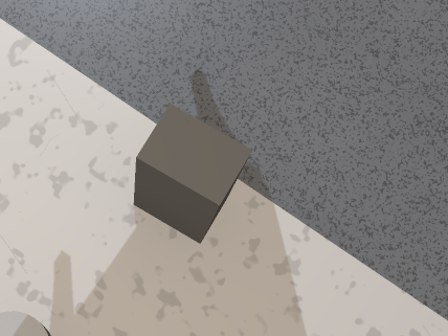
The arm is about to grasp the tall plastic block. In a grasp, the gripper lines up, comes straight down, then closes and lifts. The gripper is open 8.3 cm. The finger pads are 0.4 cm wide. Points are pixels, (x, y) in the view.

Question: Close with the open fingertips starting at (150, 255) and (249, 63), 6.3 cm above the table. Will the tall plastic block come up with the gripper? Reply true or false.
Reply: true
